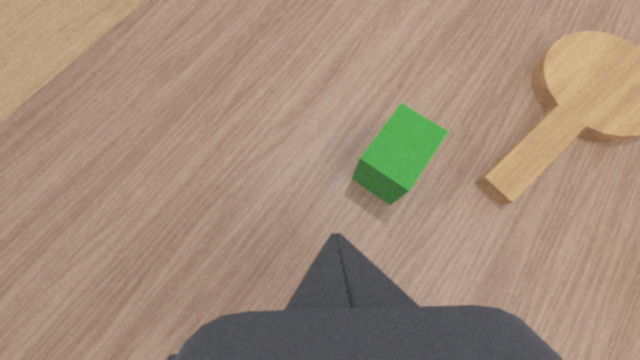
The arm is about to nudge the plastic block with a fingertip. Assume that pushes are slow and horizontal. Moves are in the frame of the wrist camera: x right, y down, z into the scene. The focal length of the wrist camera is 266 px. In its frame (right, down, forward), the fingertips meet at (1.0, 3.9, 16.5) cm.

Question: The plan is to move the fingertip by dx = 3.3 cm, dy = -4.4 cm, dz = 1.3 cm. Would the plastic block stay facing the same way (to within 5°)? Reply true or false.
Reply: true

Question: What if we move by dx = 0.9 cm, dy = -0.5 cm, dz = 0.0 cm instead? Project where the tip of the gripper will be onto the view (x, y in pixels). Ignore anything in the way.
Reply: (349, 234)

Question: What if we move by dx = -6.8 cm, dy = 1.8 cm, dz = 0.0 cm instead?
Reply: (226, 272)
